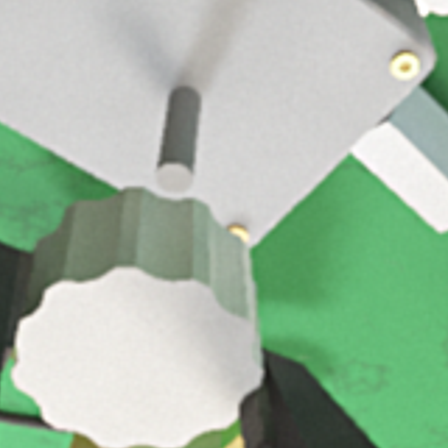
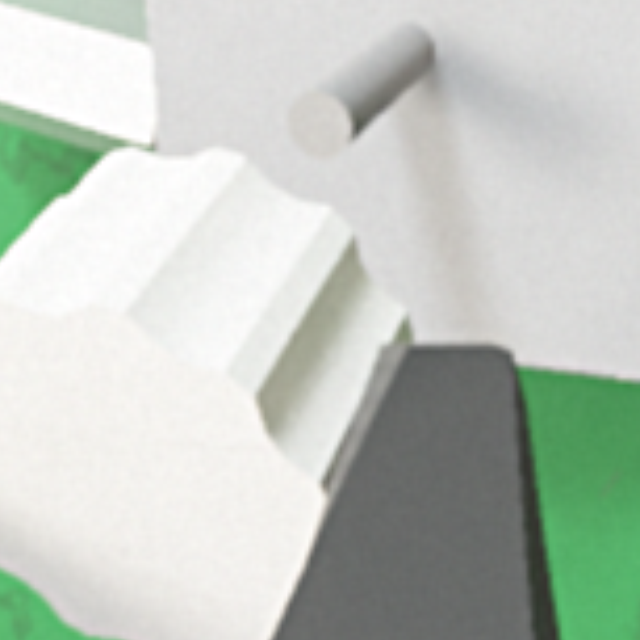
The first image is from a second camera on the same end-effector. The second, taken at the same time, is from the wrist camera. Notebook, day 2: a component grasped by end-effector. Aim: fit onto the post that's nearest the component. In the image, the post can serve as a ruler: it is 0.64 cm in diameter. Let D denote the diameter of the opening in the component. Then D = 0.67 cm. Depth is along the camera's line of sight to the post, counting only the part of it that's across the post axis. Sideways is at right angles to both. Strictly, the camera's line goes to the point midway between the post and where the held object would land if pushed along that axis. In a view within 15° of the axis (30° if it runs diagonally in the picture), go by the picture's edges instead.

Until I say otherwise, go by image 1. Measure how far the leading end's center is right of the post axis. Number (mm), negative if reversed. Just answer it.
-2.4

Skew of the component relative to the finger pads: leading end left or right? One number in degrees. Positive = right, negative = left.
-1

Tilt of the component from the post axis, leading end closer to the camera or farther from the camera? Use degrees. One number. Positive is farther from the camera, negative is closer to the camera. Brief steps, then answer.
If it were straight, the component would be seen about 46° from end-on
It's seen about 38° from end-on
Its tail end leans 46 - 38 = 8° closer to the camera, so its leading end points farther from the camera
Answer: 8

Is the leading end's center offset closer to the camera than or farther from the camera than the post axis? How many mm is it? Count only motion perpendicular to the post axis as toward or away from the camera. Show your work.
Image 1: leading end at (142, 281), post at (174, 178)
Image 2: leading end at (220, 338), post at (318, 125)
Let g be the gap along the axis, d the offset away from image 1's camera, and s the offset to the right in image 1
s ≈ -2.4 mm
In image 1 it looks 14.4 mm out along the axis: 0.62 g + 0.78 d + 0.01 s = 14.4
In image 2 it looks 6.5 mm across the axis (down is positive): -0.97 d - 0.25 s = 6.5
Solving: g = 30.9 mm, d = -6.1 mm
Answer: 6.1 mm closer

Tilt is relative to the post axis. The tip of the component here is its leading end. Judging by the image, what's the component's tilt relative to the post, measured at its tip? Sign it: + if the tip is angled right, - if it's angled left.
-3°

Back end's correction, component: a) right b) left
b
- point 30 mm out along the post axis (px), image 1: (155, 309)
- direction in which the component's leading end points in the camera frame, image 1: [0.05, -0.49, 0.87]
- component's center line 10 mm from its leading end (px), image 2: (161, 428)
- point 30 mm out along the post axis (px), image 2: (160, 269)
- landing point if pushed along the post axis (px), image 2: (369, 176)
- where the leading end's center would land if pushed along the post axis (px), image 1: (164, 147)
